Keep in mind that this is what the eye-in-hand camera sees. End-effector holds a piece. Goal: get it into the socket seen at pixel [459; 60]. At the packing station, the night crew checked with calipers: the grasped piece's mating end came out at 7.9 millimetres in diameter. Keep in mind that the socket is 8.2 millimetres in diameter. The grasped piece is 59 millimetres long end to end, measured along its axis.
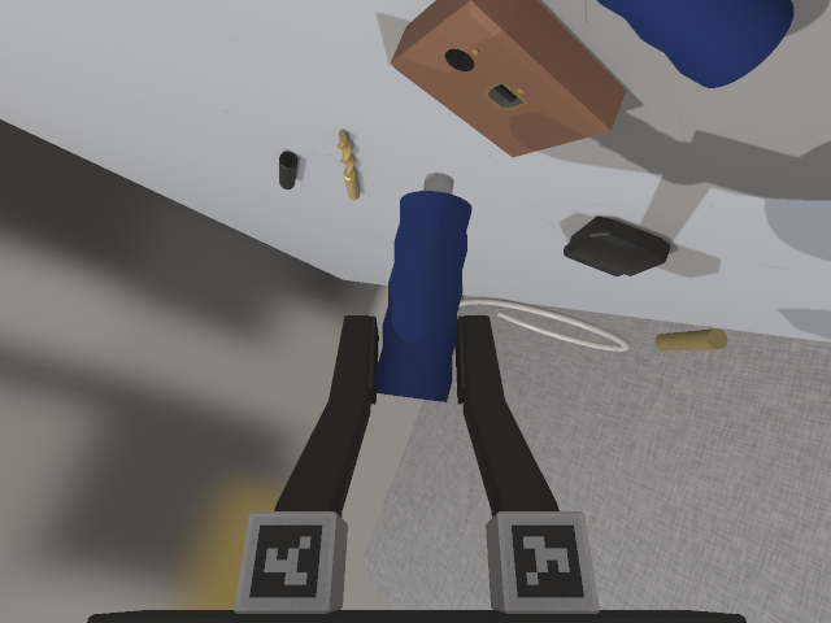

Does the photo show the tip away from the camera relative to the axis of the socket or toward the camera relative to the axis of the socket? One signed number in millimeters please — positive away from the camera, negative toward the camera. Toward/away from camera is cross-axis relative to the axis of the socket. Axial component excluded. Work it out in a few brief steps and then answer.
Tip at (439, 179), socket at (459, 60)
Gap along the axis ≈ 27.5 mm
Pushed straight in, it lands at (475, 91)
Its miss has a component of 21.0 px away from the camera
Scale that way ≈ 2.19 px/mm
Offset = 21.0 / 2.19 = 9.6 mm
=> 9.6
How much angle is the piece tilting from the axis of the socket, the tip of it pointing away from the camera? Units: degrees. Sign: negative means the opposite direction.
5
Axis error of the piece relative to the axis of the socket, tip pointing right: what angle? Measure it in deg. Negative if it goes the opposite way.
-14
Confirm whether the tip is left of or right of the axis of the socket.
Right
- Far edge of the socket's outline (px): (456, 69)
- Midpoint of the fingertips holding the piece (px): (416, 326)
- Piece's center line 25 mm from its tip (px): (428, 267)
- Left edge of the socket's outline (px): (445, 53)
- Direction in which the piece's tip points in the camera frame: [0.13, -0.98, 0.17]
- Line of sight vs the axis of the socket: 57°
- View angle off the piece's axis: 65°
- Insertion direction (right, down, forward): [0.37, -0.92, 0.11]
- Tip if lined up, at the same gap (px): (420, 155)
